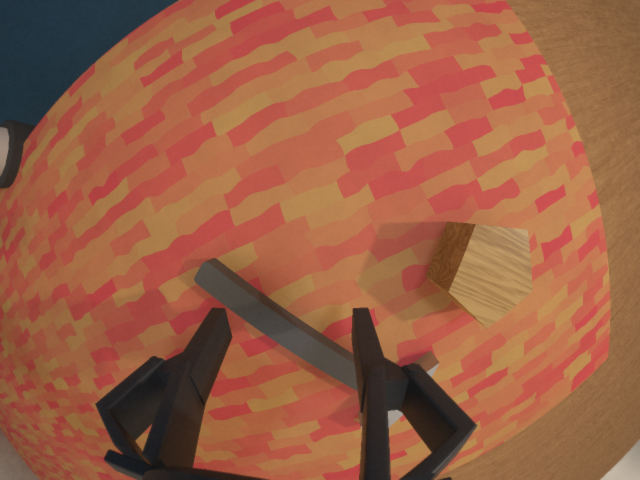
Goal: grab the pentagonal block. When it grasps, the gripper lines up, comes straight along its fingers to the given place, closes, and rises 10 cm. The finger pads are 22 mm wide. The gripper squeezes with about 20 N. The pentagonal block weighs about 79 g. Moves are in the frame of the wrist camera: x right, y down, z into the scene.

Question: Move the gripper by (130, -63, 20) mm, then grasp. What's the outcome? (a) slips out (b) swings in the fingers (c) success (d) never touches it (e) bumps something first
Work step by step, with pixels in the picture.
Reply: Open fingertips: (439, 216) and (520, 216)
Their height above the table: 18 mm
Way in: clear.
The fingers overlap it by 27 mm from their tips.
Width at the pads: 50 mm
Once gripped, the pads press on it about 20° from head-on.
Weight: about 79 g
Center of mass: (481, 267)
The pads can hold that.
Answer: c

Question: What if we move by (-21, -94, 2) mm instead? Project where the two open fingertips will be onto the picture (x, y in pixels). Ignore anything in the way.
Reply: (197, 164) and (313, 155)

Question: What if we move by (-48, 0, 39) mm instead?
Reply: (186, 304) and (276, 307)

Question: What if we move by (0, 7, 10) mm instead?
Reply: (234, 329) and (349, 330)

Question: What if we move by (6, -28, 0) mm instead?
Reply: (237, 275) and (363, 273)
